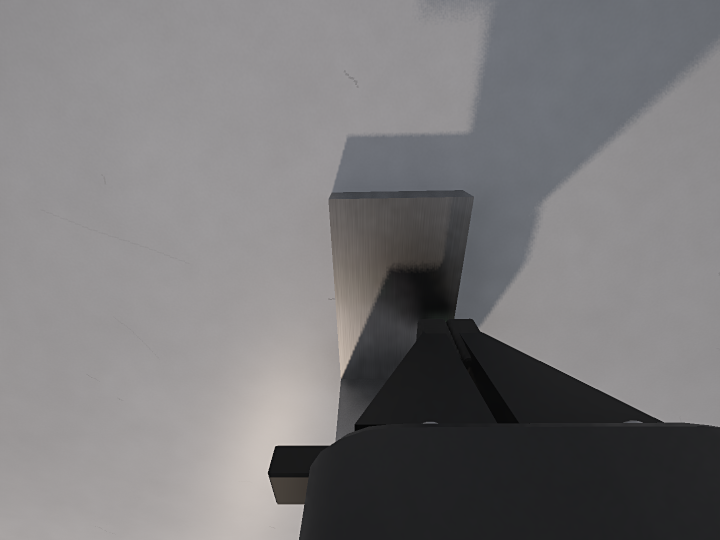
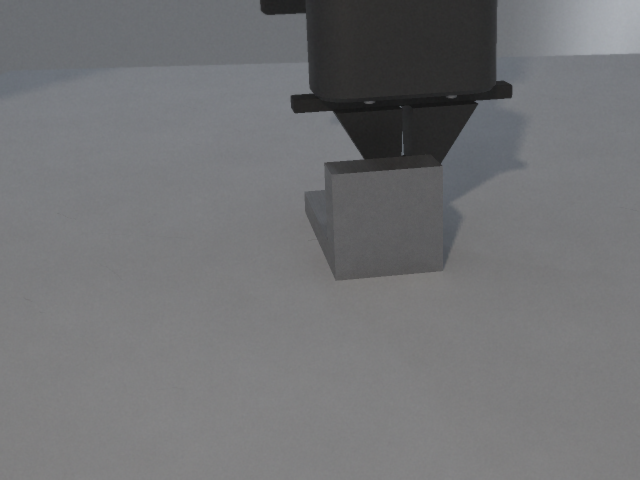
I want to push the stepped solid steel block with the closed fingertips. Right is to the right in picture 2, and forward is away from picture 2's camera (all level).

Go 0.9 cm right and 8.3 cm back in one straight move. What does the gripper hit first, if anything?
The stepped solid steel block
